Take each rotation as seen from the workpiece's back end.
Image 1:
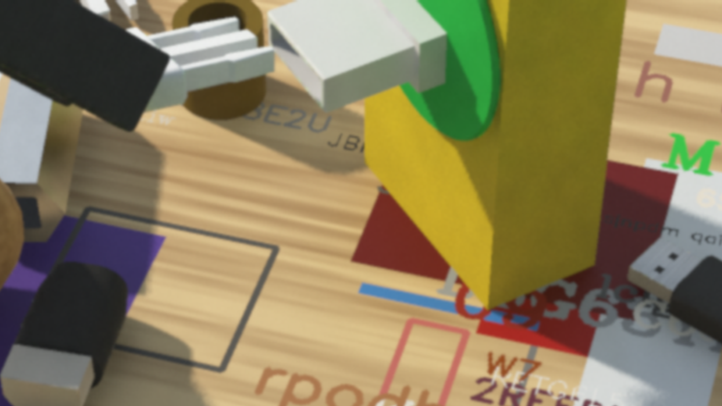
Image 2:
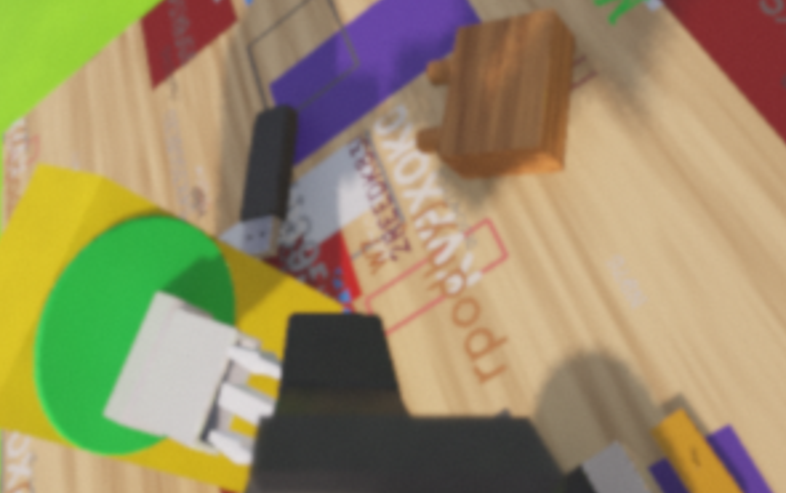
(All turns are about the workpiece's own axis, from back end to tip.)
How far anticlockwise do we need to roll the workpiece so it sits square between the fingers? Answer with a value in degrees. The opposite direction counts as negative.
14.8
